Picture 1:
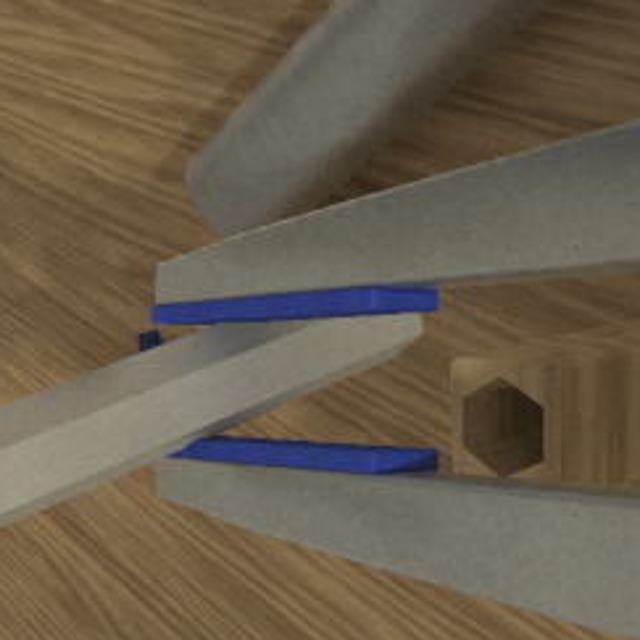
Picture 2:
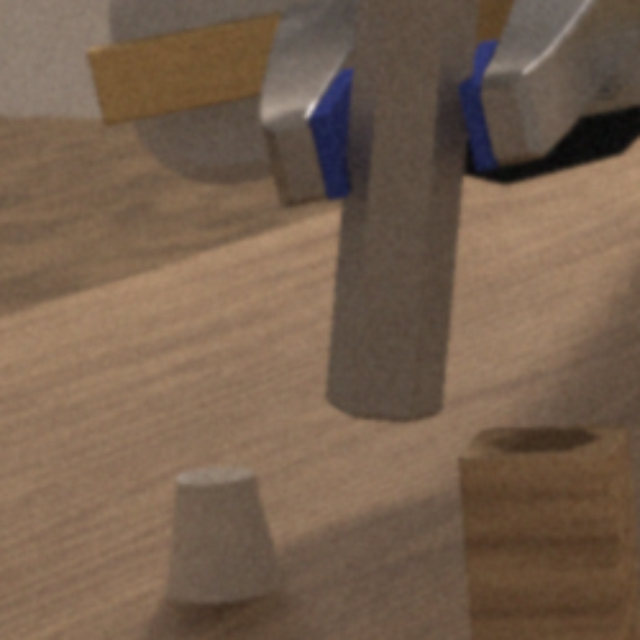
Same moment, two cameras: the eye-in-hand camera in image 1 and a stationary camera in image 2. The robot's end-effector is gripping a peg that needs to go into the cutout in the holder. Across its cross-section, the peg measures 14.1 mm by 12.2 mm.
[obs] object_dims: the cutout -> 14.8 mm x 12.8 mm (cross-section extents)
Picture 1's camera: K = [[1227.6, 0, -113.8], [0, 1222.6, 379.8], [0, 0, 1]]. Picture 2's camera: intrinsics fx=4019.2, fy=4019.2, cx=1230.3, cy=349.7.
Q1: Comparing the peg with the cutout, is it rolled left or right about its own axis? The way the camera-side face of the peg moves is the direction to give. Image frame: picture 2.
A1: right
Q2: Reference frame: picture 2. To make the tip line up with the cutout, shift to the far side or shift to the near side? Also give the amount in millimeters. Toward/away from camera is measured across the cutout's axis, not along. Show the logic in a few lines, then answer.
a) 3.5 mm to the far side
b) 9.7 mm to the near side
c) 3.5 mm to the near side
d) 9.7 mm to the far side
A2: Picture 2: tip at (383, 412), cutout at (544, 440)
Picture 1: tip at (388, 309), cutout at (502, 428)
Let g be the gap along the axis, d the offset away from picture 2's camera, and s the offset to the right in picture 2
s ≈ -19.3 mm
In picture 2 it looks 4.8 mm out along the axis: 0.98 g + 0.22 d = 4.8
In picture 1 it looks 9.4 mm out along the axis: 0.63 g - 0.77 d + 0.13 s = 9.4
Solving: g = 7.1 mm, d = -9.7 mm
Answer: d
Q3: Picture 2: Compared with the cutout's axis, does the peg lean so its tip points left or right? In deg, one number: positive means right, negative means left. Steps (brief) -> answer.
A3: Tip at (383, 412)
30 mm back along its center line: (404, 169)
If it were straight, that would be at (364, 168)
The difference has a component of 39.8 px right
At about 8.48 px/mm, that's 39.8 / 8.48 = 4.7 mm
Its rear end leans asin(4.7 / 30) = 9° that way, so its tip points left
Answer: -9
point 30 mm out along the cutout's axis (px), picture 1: (346, 466)
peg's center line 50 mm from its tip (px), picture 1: (123, 416)
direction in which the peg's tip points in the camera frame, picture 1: [0.85, -0.30, 0.43]
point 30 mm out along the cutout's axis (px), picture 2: (528, 204)
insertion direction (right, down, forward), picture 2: [0.03, 0.98, 0.20]
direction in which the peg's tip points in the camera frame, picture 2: [-0.12, 0.98, 0.17]
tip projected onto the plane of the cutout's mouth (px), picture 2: (387, 469)
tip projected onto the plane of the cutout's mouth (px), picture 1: (422, 303)
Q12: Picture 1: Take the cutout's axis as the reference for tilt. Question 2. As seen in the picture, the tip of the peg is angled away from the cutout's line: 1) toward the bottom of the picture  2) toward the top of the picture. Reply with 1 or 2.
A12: 2
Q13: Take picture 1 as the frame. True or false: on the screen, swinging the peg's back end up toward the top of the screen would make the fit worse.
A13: False
